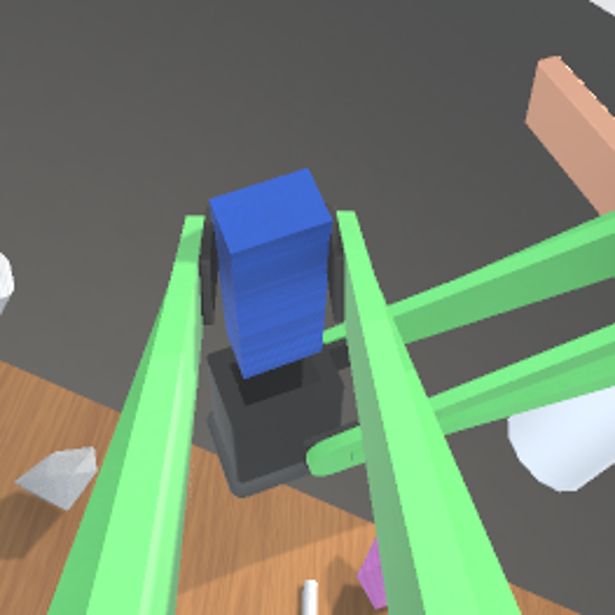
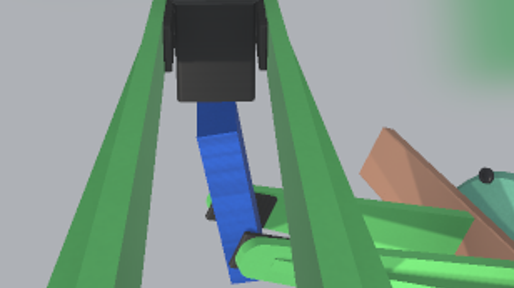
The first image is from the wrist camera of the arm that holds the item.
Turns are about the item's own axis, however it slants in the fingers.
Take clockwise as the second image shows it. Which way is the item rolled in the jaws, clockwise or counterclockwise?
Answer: clockwise
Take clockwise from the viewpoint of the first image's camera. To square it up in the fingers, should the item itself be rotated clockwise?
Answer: yes
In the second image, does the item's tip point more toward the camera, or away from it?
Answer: toward
